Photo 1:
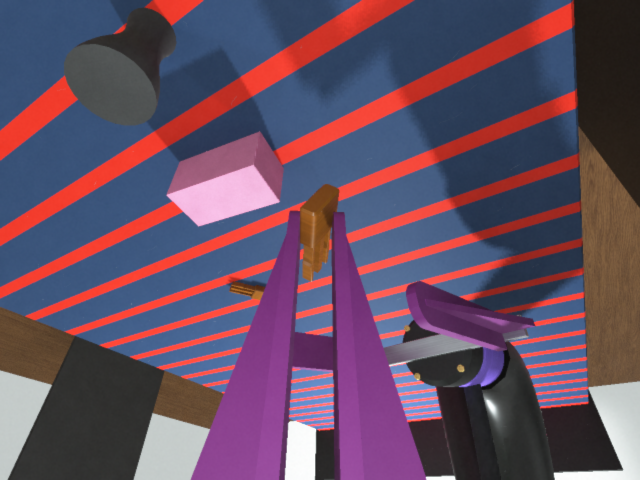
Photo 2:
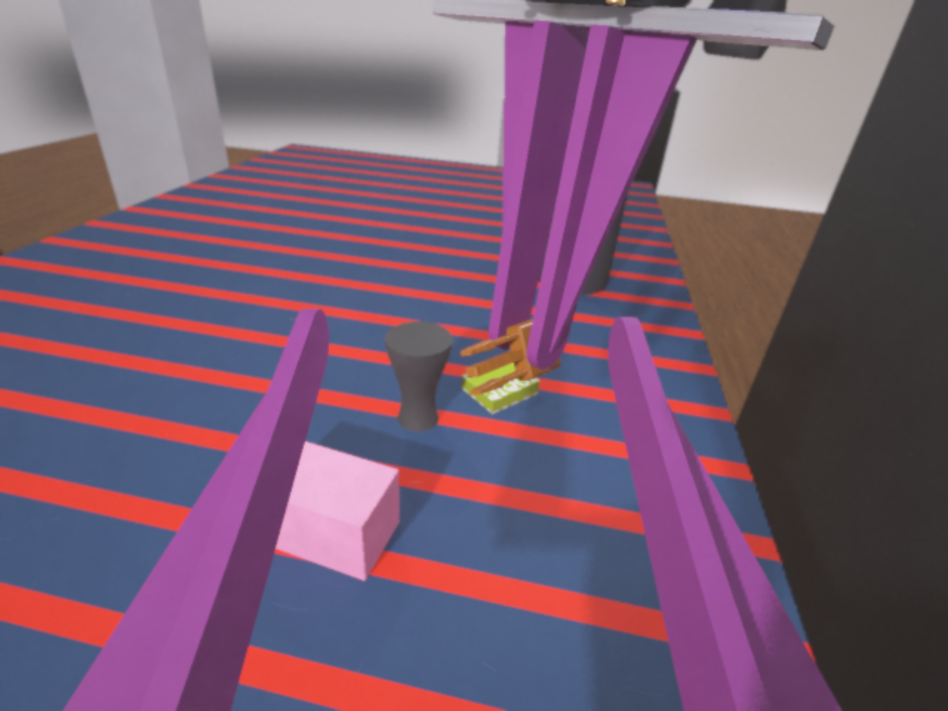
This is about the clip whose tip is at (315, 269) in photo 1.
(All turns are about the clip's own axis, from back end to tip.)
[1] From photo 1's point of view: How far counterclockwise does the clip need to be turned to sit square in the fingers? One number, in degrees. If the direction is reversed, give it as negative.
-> 30.1

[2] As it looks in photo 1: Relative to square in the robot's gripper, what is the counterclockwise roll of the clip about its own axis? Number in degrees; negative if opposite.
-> -30.1

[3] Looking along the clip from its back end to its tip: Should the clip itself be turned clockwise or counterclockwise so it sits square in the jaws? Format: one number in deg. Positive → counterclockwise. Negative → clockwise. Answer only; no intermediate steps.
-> 30.1
